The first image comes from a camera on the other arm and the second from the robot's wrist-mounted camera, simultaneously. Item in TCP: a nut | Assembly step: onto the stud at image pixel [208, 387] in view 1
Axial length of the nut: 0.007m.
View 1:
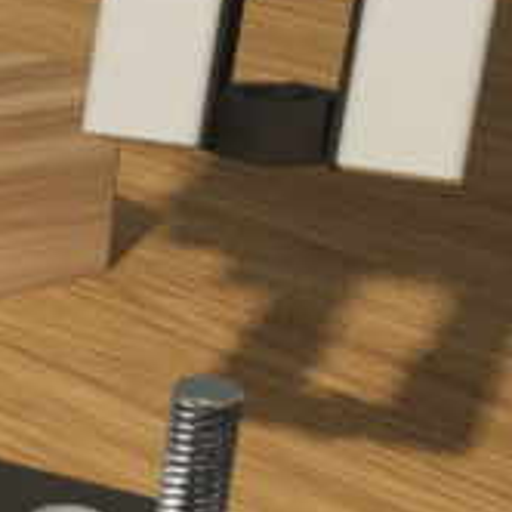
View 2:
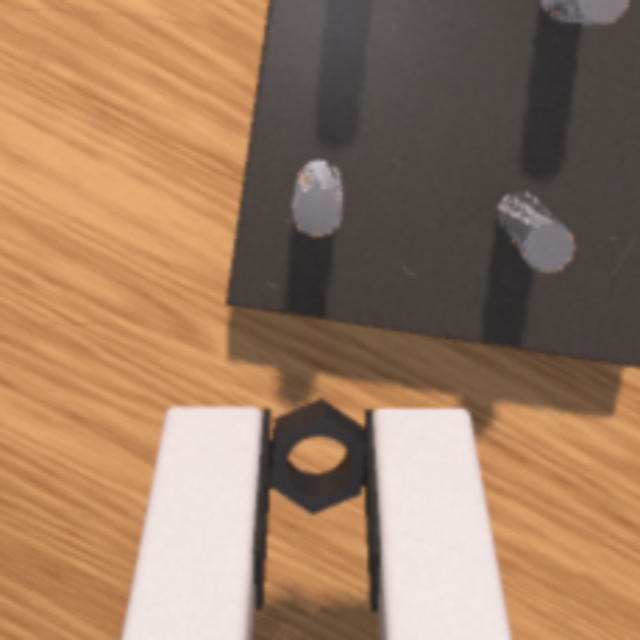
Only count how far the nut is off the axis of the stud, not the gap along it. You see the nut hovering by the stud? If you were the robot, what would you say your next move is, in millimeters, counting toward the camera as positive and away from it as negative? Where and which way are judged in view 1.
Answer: +30.2 mm

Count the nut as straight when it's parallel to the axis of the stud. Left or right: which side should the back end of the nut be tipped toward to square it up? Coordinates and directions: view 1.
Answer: Right

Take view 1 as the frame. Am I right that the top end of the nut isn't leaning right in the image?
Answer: Yes

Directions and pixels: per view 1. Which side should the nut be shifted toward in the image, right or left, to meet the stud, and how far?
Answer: Left, 3.8 mm
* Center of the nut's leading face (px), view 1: (274,153)
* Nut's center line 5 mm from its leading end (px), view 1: (277,109)
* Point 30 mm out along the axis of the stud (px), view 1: (245,105)
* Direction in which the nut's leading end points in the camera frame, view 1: [0.00, 0.88, 0.47]
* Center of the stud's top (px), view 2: (317,212)
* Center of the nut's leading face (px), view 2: (316,444)
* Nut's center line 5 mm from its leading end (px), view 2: (318,460)
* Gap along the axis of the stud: 17.6 mm
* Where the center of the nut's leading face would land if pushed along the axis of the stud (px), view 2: (317,397)
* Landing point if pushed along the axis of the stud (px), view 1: (253,299)
